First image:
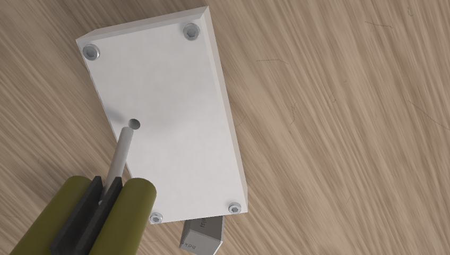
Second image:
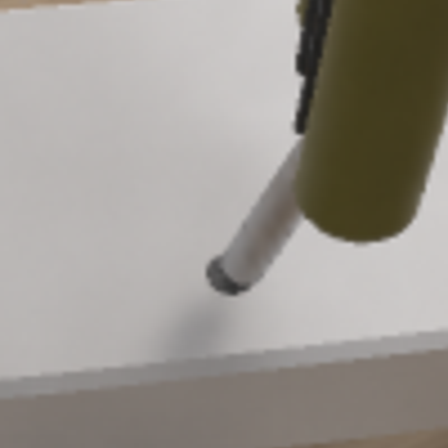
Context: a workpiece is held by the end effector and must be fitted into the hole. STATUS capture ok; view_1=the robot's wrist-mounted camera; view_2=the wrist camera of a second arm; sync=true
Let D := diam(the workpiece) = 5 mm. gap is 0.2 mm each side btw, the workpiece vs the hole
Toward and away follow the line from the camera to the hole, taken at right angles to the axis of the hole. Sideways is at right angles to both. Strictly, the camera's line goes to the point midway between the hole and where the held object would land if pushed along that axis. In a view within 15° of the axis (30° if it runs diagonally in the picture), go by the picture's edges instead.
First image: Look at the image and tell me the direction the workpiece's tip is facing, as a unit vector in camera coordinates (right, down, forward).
[-0.01, -0.69, 0.73]
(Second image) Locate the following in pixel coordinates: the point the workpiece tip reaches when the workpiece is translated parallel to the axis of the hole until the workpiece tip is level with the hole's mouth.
[238, 286]
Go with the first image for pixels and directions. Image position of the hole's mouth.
[134, 124]
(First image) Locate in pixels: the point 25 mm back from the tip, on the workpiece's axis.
[113, 178]
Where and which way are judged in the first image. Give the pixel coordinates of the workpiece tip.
[127, 130]
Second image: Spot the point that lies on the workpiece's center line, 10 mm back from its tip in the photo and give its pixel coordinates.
[278, 213]
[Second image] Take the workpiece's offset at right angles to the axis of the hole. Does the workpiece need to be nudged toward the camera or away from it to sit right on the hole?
Away from it
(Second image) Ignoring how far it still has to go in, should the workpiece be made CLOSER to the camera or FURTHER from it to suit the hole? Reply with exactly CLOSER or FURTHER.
FURTHER
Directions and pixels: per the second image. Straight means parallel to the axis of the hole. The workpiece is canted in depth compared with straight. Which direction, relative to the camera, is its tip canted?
Toward the camera
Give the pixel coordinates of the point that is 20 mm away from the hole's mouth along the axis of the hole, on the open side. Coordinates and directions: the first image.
[118, 148]
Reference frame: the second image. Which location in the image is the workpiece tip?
[242, 265]
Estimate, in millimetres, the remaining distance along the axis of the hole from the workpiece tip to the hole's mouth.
4.4 mm
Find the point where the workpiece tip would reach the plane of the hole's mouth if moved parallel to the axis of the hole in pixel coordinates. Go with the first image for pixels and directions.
[130, 126]
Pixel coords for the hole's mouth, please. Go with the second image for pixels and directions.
[230, 274]
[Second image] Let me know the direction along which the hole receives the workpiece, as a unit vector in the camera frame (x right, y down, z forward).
[-0.03, 0.59, 0.81]
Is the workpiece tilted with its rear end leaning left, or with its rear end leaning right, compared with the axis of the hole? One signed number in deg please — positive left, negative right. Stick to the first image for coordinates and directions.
-11.7
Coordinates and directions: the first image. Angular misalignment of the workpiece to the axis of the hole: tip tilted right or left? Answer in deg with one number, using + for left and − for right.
+11.7
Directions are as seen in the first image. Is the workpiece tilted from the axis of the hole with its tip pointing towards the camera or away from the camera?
Towards
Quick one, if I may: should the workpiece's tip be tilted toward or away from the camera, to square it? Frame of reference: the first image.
Away
